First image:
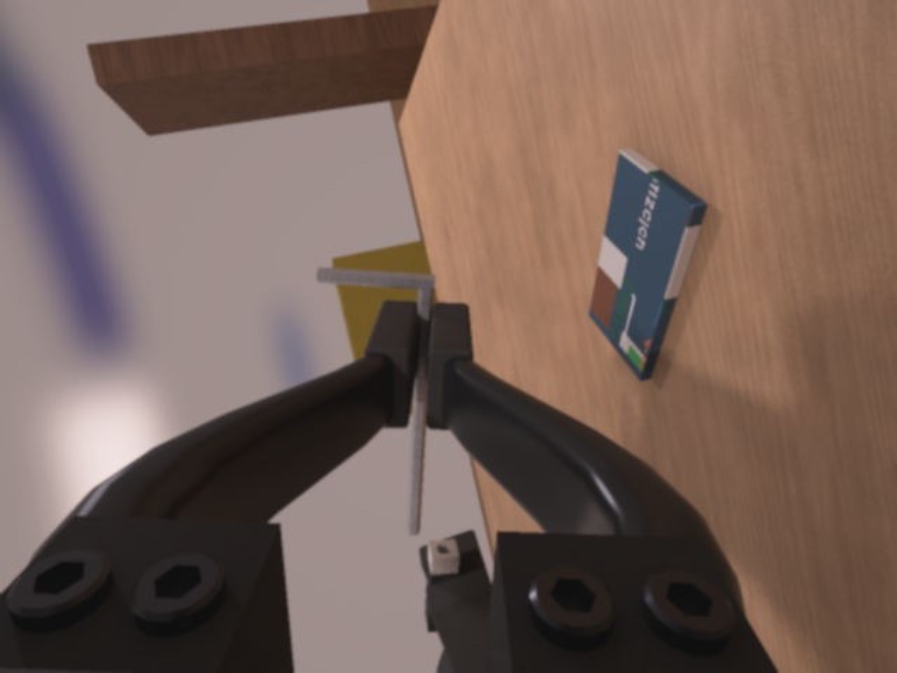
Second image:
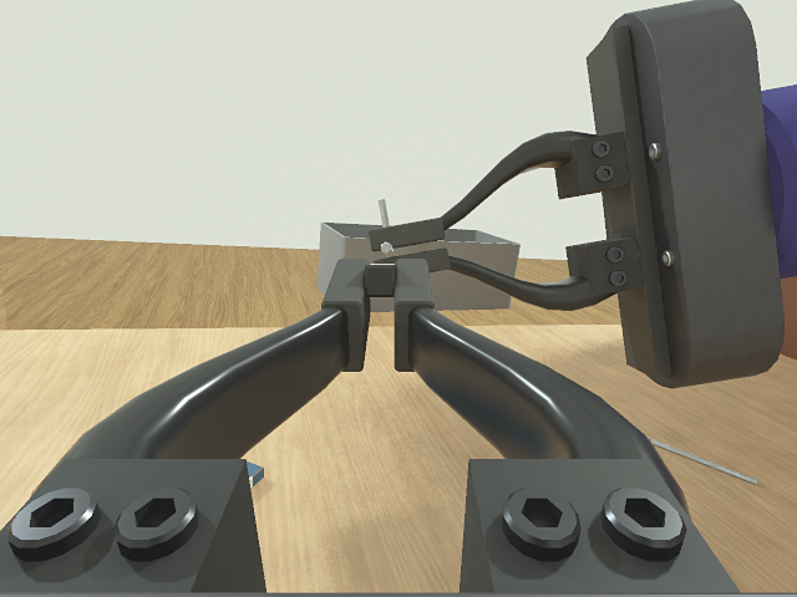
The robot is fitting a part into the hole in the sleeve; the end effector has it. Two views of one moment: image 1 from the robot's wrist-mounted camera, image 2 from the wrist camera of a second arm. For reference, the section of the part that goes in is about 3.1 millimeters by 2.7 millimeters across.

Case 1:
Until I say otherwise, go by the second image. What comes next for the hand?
Roll the part 9.9° counterclockwise, as seen from its back end. Shift the part 0.6 mm left and 7.7 mm down in the image. Then guide it straight in.
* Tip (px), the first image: (413, 532)
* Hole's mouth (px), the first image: (443, 548)
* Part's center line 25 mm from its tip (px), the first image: (418, 439)
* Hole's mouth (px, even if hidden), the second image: (383, 277)
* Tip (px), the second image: (386, 247)
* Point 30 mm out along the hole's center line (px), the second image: (386, 274)
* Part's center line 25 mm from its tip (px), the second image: (388, 250)
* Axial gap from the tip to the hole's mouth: 6.1 mm
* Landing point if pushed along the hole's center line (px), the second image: (385, 247)
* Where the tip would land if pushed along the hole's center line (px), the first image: (412, 552)
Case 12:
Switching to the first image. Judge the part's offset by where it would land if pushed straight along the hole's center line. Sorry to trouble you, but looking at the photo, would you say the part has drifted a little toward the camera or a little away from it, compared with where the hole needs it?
toward
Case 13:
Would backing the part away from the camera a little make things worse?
No
